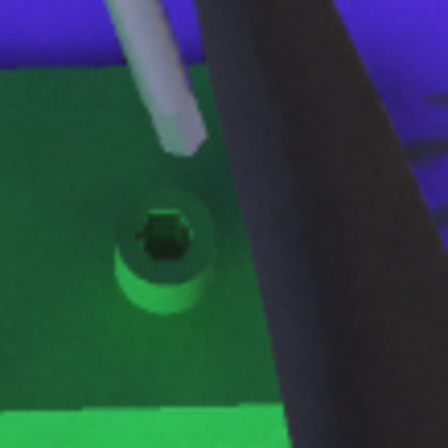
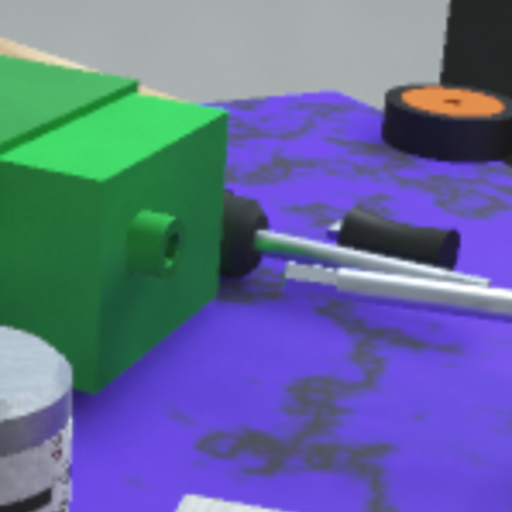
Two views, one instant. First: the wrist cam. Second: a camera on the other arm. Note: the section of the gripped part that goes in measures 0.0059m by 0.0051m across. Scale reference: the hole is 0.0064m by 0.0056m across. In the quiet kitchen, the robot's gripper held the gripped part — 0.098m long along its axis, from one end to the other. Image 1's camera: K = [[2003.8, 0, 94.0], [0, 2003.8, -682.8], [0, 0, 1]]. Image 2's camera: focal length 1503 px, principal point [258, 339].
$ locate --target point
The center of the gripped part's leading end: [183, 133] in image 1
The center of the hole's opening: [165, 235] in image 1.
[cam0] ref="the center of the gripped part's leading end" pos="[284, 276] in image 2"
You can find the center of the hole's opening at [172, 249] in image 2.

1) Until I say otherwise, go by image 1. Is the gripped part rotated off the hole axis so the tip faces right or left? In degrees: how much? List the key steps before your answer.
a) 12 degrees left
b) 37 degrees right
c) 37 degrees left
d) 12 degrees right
Tip at [183, 133]
20 mm back along its center line: [149, 41]
If it were straight, that would be at [188, 37]
The difference has a component of 38.3 px left
At about 9.43 px/mm, that's 38.3 / 9.43 = 4.1 mm
Its tail end leans asin(4.1 / 20) = 12° that way, so its tip points right
=> d
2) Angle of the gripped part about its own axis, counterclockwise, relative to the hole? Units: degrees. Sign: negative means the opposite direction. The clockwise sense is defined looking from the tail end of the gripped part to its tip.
-18
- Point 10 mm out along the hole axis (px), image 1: [167, 194]
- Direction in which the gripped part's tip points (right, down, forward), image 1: [0.20, 0.75, 0.63]
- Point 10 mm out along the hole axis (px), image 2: [219, 259]
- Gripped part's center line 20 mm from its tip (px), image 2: [391, 290]
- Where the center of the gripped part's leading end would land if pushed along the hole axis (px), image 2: [169, 251]
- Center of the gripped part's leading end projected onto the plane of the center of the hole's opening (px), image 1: [177, 235]
